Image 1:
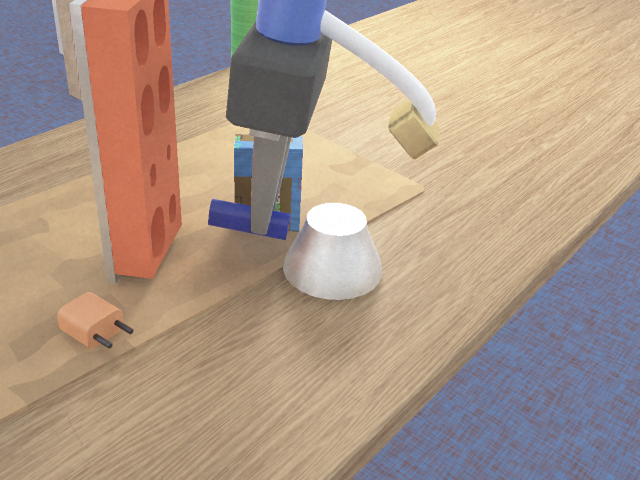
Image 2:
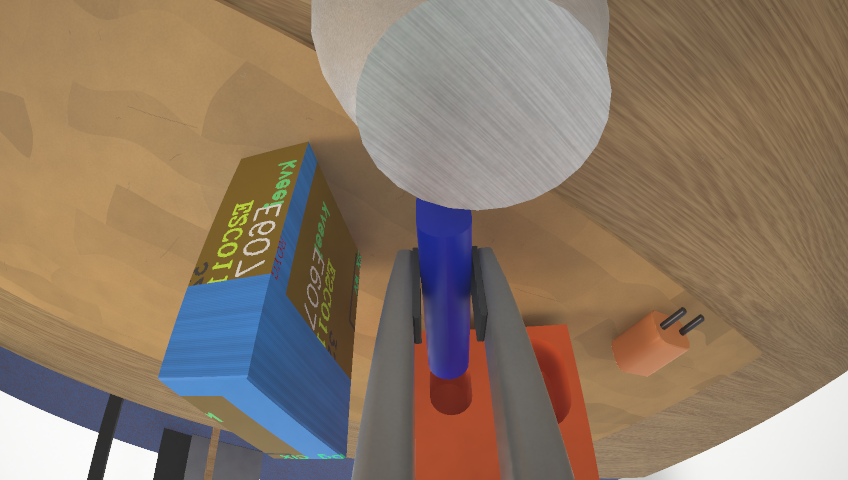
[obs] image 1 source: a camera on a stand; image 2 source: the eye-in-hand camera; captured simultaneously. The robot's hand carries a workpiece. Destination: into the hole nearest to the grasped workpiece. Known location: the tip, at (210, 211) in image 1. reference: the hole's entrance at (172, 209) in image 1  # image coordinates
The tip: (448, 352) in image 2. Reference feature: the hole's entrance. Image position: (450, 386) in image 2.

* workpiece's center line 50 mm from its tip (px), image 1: (270, 223)
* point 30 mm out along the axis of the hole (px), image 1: (208, 213)
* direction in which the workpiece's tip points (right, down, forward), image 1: [-0.98, -0.19, -0.01]
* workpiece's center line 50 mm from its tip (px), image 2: (444, 250)
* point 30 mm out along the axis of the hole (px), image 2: (453, 352)
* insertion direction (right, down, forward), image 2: [0.01, 0.68, 0.73]
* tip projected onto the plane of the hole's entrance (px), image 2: (446, 387)
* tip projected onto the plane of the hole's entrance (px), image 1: (173, 207)
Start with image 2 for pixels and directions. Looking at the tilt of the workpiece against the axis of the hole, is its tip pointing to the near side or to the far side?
near side
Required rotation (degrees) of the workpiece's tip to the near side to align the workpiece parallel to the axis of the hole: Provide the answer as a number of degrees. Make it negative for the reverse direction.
-6.2
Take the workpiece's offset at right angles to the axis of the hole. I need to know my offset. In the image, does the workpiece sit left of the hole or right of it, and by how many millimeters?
Left of it, 2 mm
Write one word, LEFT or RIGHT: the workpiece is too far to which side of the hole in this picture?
LEFT
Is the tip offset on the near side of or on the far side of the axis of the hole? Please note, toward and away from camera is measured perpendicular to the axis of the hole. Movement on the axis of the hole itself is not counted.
near side
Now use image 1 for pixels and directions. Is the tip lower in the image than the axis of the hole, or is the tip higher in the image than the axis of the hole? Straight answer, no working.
higher
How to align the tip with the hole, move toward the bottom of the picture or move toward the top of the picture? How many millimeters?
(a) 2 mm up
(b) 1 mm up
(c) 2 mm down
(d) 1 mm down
c
